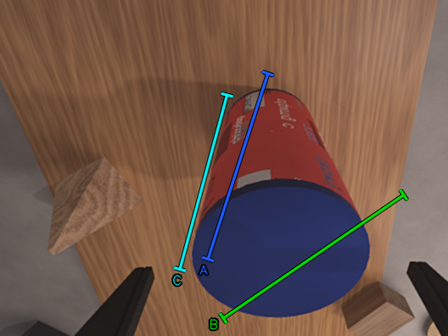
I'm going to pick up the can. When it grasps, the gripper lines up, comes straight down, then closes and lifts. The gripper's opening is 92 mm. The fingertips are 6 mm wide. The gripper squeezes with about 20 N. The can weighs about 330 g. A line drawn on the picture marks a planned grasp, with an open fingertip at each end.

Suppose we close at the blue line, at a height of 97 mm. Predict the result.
A finger catches its edge, and pushes it aside.
